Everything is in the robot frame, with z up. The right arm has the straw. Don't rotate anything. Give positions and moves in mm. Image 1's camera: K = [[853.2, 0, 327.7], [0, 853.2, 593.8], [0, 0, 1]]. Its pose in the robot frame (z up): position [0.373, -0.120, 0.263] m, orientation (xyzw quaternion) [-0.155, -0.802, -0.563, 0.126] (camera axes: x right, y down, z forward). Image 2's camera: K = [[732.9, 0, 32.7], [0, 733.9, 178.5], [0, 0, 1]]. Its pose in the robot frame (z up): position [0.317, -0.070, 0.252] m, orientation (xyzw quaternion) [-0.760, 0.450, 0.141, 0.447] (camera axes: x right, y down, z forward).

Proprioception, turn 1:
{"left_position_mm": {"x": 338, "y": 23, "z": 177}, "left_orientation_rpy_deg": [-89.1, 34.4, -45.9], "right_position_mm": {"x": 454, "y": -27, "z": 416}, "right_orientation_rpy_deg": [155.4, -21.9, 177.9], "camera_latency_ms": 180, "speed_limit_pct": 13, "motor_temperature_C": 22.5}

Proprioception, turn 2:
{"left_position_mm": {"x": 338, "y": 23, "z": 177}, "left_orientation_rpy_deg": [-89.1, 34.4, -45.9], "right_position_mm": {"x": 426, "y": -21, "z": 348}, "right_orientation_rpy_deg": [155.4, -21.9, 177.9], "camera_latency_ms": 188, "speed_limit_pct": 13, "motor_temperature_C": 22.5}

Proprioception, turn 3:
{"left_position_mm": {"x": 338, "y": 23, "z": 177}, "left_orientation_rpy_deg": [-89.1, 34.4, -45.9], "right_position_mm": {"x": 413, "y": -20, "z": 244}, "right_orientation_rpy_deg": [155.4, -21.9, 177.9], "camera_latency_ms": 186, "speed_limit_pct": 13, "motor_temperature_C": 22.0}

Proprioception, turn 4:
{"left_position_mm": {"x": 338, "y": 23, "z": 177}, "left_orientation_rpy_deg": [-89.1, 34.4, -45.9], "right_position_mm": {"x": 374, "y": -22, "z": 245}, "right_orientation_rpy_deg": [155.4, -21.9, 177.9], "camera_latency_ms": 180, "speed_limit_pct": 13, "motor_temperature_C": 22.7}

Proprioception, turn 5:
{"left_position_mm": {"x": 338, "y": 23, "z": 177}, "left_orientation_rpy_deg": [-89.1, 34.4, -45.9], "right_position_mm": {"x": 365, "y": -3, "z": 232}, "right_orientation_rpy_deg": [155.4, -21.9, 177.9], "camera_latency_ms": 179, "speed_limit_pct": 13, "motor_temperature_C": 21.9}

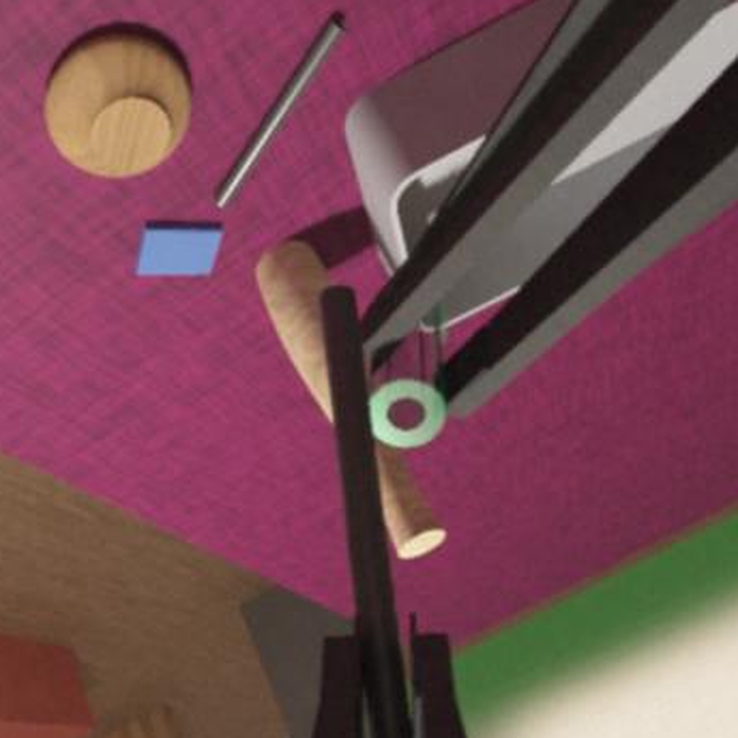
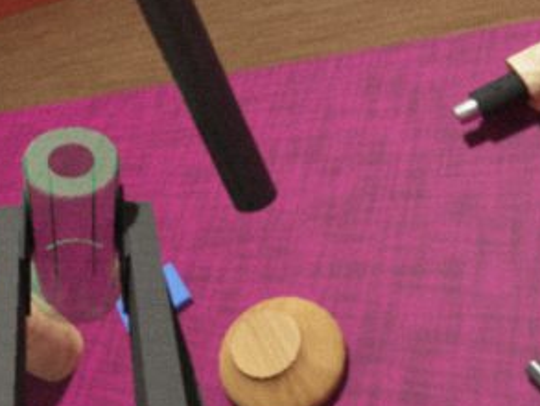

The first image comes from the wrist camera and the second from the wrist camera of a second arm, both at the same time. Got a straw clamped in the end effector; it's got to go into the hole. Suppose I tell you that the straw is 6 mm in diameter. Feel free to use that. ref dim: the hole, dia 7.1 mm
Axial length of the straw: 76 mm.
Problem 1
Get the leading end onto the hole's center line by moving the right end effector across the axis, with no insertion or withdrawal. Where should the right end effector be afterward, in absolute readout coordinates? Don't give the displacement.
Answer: {"x": 360, "y": 19, "z": 246}
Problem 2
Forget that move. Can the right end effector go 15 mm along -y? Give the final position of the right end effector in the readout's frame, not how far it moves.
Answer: {"x": 365, "y": -18, "z": 232}
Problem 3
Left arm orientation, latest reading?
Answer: [-89.1, 34.4, -45.9]
